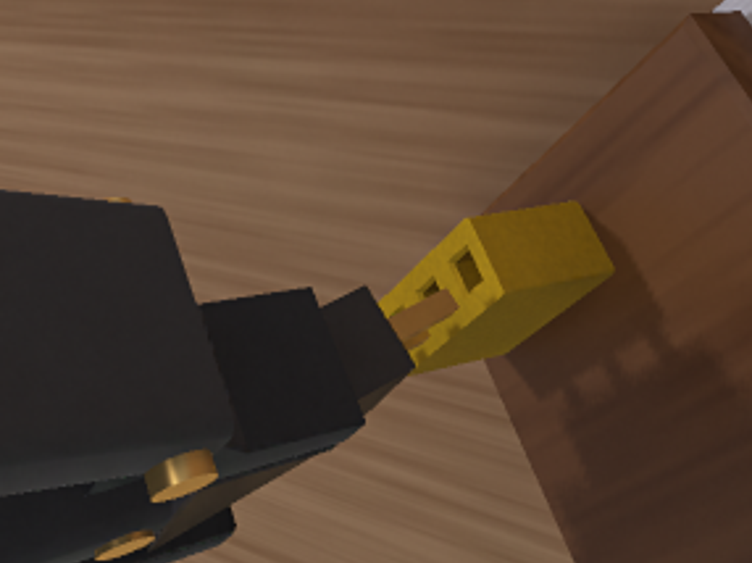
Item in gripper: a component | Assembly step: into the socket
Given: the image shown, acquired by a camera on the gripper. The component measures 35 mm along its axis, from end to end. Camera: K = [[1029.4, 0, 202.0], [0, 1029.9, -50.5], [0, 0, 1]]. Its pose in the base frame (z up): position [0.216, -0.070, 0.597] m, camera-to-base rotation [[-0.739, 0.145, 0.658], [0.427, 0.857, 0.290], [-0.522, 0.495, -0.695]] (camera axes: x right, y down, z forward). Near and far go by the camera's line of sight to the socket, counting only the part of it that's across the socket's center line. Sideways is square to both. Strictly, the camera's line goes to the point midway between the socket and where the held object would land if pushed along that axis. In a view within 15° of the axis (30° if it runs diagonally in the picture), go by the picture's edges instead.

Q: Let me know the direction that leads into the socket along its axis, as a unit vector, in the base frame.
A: [-0.40, 0.49, -0.77]
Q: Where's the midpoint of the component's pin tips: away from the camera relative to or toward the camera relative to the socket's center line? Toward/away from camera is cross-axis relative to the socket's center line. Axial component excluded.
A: Toward
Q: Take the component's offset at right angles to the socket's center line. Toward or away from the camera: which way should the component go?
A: Away from the camera
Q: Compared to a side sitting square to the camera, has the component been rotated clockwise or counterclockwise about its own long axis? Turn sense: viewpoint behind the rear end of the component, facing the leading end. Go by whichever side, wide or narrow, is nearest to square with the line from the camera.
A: Counterclockwise
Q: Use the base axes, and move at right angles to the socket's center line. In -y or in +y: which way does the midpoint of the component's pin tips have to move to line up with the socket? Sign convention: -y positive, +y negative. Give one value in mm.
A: +1.3
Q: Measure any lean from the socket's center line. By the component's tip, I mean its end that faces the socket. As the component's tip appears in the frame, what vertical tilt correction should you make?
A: Tip tilted down
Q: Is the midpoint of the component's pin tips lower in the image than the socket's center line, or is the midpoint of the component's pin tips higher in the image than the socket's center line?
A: Lower
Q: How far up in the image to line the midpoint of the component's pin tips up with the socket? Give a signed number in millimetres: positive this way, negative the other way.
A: +2.7
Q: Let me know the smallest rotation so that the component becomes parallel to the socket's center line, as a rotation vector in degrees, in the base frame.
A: [12, 4, -4]
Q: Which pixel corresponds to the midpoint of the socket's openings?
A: (432, 301)
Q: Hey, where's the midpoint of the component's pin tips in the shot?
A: (420, 330)
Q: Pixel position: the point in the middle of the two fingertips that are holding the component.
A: (260, 428)
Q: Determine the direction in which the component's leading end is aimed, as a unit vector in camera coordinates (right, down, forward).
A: [0.85, -0.24, 0.46]
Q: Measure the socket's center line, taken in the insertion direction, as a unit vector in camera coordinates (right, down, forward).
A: [0.91, -0.02, 0.42]
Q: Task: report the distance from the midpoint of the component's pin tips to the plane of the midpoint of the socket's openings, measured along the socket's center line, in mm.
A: 3.7 mm
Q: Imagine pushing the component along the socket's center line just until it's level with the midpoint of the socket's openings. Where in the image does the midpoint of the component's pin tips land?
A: (447, 324)
